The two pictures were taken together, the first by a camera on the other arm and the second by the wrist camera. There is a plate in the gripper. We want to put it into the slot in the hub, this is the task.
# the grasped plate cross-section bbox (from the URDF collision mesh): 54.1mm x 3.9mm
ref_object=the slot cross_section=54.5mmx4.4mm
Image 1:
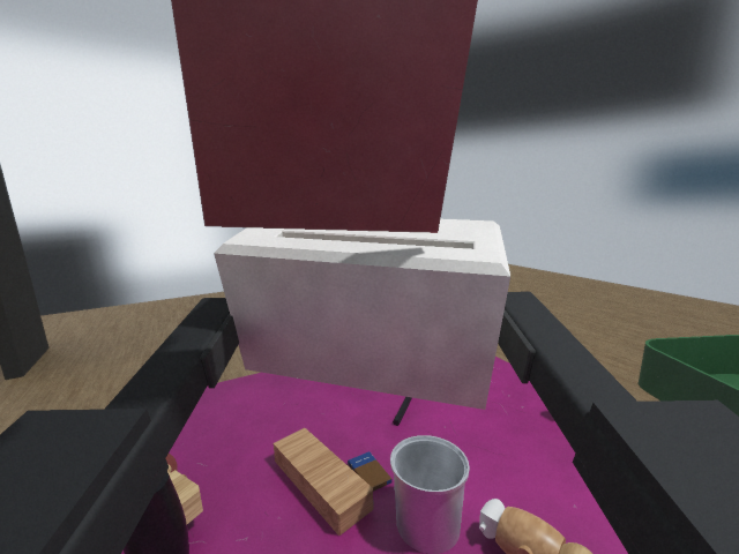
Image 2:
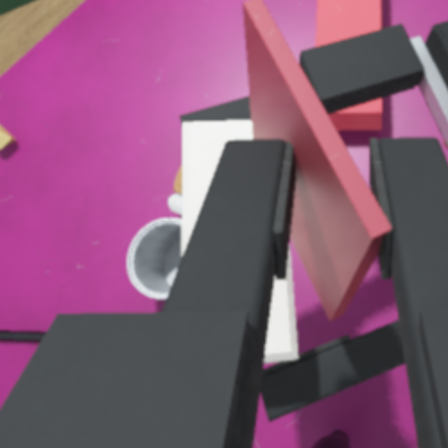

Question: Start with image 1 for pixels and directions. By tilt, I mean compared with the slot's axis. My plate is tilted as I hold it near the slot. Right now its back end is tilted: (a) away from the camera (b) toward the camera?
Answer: a
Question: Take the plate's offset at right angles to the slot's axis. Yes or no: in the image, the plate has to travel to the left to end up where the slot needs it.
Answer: No
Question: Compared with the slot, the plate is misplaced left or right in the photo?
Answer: Left
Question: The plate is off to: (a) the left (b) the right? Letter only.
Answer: a
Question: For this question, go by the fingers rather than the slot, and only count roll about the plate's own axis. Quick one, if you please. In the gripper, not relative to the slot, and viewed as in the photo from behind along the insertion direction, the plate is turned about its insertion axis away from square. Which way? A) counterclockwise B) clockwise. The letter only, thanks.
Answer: A
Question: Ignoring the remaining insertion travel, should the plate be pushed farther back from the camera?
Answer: Yes.
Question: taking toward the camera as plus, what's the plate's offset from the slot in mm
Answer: +9.8 mm
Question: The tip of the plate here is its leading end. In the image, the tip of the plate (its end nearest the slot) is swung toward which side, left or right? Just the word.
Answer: left
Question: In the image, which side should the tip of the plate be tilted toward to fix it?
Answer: Right
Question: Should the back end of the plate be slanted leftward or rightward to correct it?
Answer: It should be slanted leftward.
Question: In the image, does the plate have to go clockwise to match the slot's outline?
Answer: Yes.
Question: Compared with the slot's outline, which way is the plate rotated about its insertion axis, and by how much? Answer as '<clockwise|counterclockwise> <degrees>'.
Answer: counterclockwise 20
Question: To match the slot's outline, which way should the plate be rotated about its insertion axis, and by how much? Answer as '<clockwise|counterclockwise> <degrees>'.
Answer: clockwise 20
